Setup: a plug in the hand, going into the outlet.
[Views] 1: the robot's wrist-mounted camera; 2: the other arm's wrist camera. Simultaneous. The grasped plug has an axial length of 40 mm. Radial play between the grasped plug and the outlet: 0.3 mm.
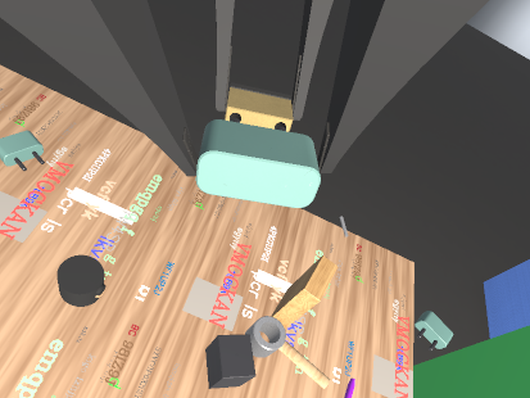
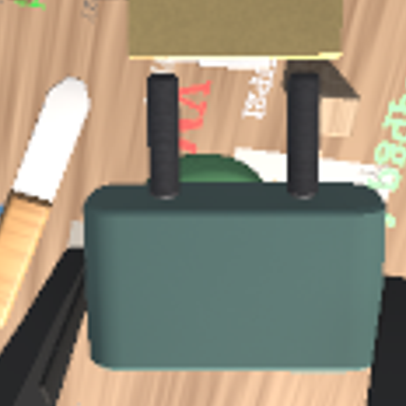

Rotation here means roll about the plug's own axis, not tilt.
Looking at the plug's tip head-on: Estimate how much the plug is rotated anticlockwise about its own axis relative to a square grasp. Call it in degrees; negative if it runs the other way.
13
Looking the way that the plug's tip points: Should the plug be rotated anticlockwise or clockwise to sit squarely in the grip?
Anticlockwise
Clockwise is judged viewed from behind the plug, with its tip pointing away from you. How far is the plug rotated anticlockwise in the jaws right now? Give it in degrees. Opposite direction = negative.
-13
